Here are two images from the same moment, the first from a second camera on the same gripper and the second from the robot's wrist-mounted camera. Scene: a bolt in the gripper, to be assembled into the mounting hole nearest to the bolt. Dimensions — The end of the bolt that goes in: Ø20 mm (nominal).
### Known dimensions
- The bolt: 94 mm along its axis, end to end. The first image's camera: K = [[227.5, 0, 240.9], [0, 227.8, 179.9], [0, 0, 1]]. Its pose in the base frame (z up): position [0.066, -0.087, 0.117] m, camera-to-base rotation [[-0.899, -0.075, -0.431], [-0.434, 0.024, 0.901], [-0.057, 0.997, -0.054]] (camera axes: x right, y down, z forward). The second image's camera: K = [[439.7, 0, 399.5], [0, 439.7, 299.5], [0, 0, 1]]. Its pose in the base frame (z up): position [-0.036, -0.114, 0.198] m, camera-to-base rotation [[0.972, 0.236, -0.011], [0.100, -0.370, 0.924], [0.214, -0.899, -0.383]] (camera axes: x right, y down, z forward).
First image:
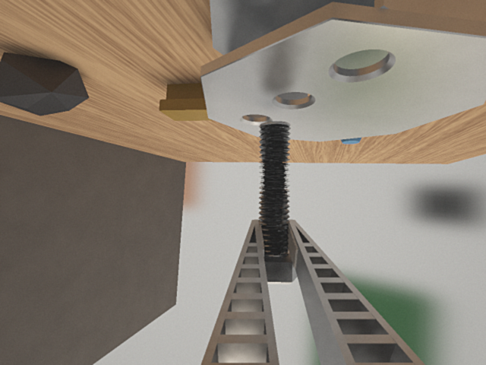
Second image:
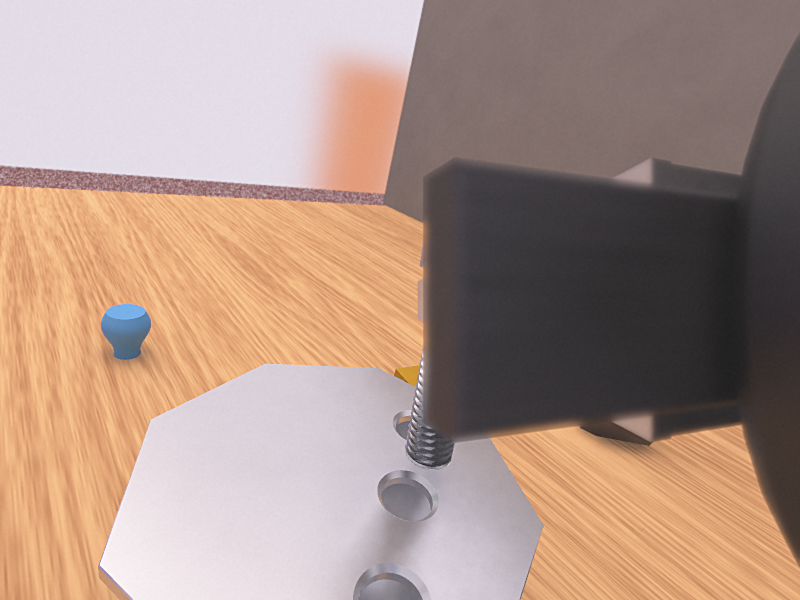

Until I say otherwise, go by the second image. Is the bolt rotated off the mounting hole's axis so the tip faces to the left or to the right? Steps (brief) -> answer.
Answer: Tip at [427, 454]
10 mm back along its center line: [431, 434]
If it were straight, that would be at [433, 435]
The difference has a component of 2.1 px to the left
At about 2.51 px/mm, that's 2.1 / 2.51 = 0.8 mm
Its rear end leans asin(0.8 / 10) = 5° that way, so its tip points to the right
Answer: right
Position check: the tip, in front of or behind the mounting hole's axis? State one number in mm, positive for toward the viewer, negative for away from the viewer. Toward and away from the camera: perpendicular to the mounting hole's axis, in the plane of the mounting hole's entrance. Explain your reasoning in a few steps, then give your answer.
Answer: The second image: tip at [427, 454], mounting hole at [408, 494]
The first image: tip at [274, 124], mounting hole at [293, 101]
Let g be the gap along the axis, d the offset away from the second image's camera, and s the offset to the right in the second image
s ≈ 2.8 mm
In the second image it looks 16.9 mm out along the axis: 0.7 g + 0.71 d - 0.01 s = 16.9
In the first image it looks -10.6 mm across the axis (right is positive): -0.73 d - 0.69 s = -10.6
Solving: g = 12.1 mm, d = 11.9 mm
Answer: -11.9
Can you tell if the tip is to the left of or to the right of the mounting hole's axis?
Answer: right
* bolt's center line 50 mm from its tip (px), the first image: [274, 204]
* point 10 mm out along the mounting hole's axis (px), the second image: [413, 475]
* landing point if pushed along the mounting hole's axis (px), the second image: [421, 476]
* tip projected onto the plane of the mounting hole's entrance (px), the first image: [275, 105]
